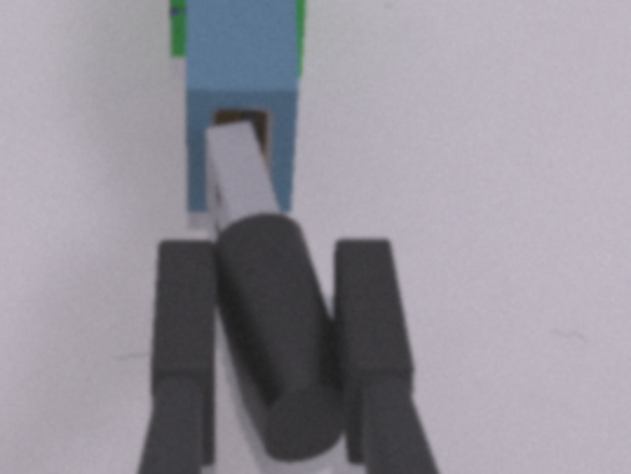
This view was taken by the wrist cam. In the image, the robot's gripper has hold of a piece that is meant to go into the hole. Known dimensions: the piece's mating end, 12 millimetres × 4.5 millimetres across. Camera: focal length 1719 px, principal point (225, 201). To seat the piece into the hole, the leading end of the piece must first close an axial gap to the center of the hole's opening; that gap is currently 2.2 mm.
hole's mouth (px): (240, 153)
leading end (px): (228, 164)
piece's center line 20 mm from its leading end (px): (276, 328)
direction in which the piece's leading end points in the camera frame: [-0.22, -0.75, 0.62]
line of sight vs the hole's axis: 49°
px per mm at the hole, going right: 10.1
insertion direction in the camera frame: [0.00, -0.77, 0.64]
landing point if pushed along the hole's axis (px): (228, 147)
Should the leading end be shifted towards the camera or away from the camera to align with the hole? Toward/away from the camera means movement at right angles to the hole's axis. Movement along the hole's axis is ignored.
away
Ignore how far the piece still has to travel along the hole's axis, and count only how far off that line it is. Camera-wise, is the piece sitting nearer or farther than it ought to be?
nearer
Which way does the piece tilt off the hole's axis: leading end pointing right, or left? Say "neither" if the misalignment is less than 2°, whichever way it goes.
left
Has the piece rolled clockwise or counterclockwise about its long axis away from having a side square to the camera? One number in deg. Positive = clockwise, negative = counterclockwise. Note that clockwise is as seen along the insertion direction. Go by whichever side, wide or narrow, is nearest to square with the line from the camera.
+11
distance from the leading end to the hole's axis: 1.5 mm
